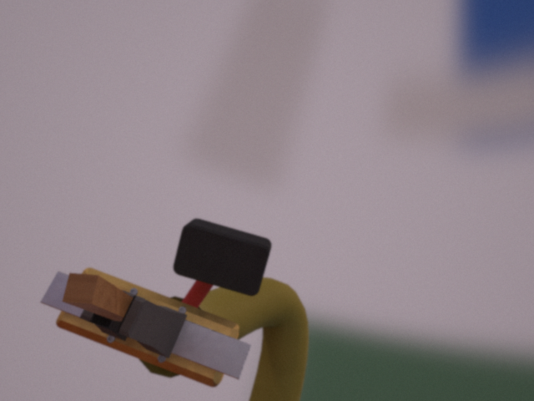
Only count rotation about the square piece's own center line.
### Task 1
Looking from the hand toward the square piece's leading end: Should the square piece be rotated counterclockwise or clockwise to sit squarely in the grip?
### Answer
counterclockwise

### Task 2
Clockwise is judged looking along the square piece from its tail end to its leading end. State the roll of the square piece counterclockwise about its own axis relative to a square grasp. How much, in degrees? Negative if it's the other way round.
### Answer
-16
